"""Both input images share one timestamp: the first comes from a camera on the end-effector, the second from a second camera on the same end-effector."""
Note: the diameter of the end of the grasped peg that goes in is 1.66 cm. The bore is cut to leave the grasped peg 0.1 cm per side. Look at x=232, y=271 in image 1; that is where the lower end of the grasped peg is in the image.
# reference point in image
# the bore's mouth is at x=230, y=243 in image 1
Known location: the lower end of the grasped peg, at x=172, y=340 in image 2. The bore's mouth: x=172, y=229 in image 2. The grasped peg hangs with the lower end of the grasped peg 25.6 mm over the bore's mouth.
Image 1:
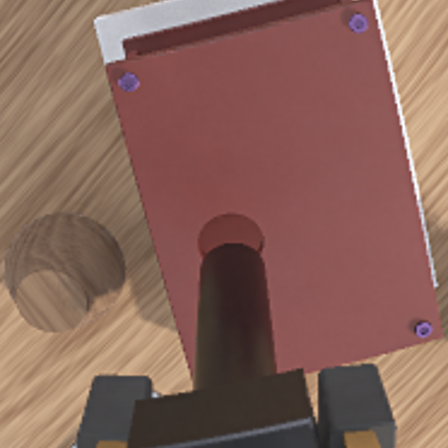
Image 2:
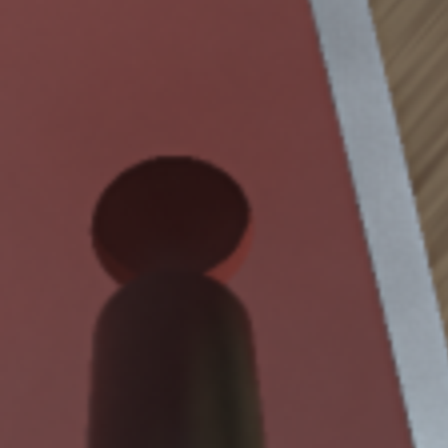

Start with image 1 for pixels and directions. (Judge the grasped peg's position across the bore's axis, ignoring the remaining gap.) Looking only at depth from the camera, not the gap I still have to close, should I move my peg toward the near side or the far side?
Toward the far side.
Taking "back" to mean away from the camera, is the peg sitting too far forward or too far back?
too far forward
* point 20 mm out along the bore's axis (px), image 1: x=231, y=272
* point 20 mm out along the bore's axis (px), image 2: x=174, y=297
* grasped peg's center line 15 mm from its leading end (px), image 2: x=174, y=403
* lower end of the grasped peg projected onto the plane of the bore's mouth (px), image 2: x=169, y=250
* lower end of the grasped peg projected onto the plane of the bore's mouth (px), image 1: x=231, y=235
